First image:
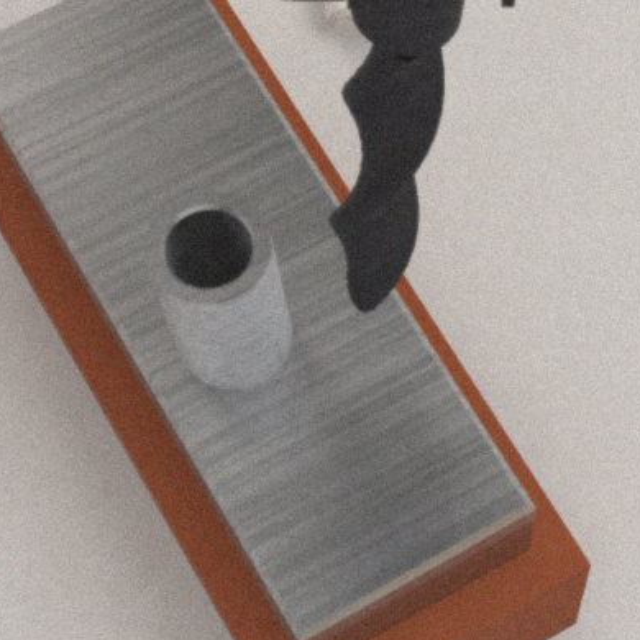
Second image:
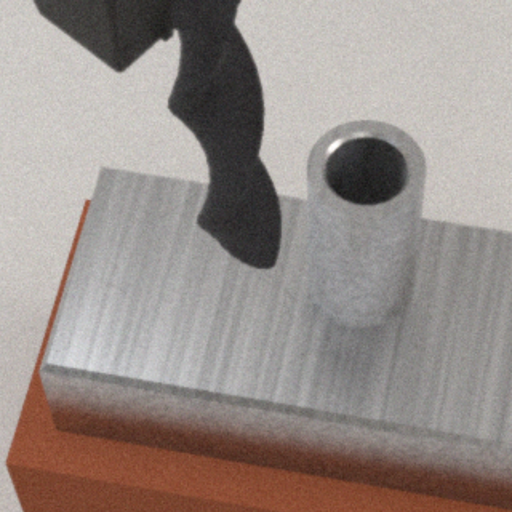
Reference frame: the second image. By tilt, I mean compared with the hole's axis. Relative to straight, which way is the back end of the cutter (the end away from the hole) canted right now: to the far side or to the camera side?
Camera side
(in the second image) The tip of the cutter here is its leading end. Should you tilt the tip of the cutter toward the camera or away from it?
toward
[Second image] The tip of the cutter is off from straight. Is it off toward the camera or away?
away
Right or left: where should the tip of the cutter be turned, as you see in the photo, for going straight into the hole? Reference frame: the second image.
left
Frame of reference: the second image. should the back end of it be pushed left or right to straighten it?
right
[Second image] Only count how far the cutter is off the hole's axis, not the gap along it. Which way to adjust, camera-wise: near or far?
Far.
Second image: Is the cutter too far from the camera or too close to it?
Too close to the camera, by 12 mm.
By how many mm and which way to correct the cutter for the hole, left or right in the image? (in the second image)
16 mm right
